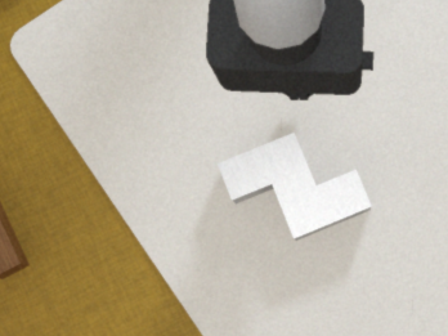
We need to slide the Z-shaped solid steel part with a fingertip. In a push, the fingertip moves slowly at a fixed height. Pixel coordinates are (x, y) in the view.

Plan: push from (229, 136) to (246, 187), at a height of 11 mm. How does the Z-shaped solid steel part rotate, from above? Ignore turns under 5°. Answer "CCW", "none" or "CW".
CCW
